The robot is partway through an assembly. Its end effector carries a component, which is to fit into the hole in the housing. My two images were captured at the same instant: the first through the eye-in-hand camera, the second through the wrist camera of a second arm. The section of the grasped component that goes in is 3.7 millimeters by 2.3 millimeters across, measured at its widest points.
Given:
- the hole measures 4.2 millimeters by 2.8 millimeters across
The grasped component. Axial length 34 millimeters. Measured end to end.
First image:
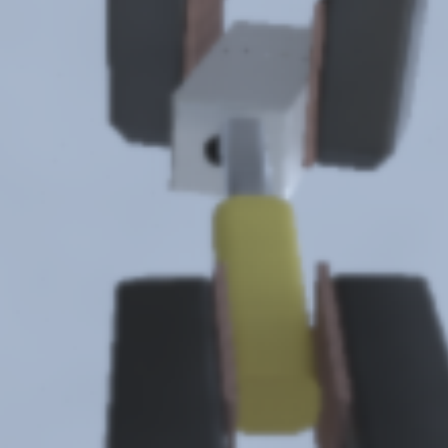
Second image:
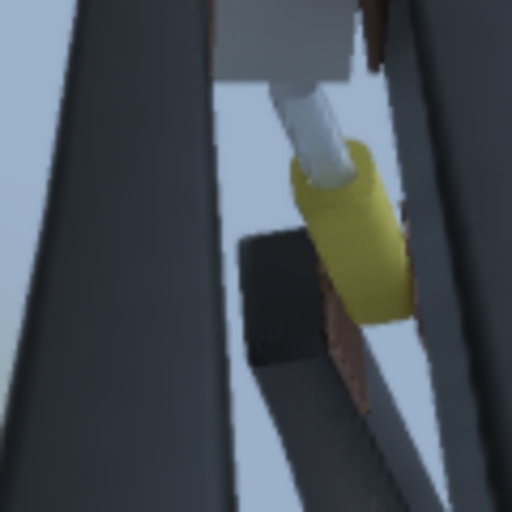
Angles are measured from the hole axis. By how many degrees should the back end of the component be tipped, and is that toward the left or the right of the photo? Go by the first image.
16°, toward the left.
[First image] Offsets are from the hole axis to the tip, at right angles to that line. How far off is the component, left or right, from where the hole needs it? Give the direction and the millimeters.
1.3 mm right
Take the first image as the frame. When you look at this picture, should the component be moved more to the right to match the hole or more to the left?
left
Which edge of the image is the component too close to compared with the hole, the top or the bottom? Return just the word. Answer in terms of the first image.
top
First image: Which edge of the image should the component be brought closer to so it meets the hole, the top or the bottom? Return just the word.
bottom
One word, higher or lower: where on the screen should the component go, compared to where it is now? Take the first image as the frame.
lower
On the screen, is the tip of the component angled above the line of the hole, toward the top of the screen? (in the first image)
Yes
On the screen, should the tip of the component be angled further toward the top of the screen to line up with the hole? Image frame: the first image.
No
